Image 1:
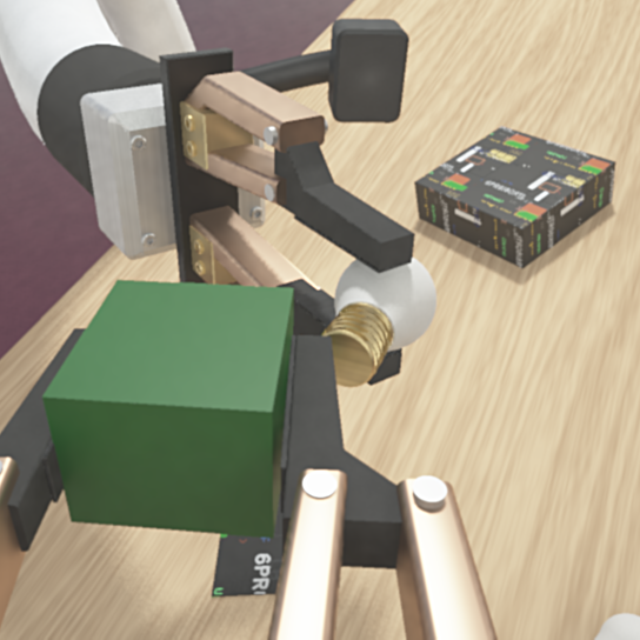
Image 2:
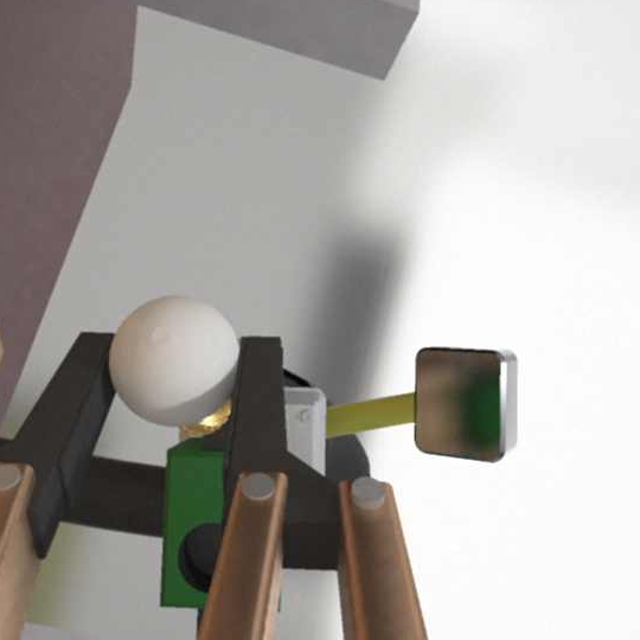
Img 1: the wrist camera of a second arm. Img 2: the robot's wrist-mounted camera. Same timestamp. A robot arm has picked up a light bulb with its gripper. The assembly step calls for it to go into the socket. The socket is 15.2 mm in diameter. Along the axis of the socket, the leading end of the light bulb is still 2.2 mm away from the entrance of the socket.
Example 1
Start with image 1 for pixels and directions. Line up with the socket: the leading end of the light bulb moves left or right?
Left

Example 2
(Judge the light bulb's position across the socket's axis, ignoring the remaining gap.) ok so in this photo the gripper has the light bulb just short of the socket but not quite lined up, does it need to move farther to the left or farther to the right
farther to the left

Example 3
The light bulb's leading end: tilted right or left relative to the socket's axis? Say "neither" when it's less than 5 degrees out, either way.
Left

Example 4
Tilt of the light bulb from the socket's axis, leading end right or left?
Left
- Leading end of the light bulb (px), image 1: [343, 360]
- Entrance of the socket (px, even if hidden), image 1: [181, 344]
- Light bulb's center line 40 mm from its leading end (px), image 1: [397, 282]
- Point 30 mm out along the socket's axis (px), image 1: [209, 274]
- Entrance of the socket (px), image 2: [211, 557]
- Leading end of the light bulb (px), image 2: [201, 406]
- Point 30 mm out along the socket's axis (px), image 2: [190, 600]
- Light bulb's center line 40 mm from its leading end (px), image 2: [163, 339]
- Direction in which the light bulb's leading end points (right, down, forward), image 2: [0.08, 0.45, 0.89]
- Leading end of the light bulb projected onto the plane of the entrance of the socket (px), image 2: [202, 406]
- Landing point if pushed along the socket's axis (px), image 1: [342, 367]
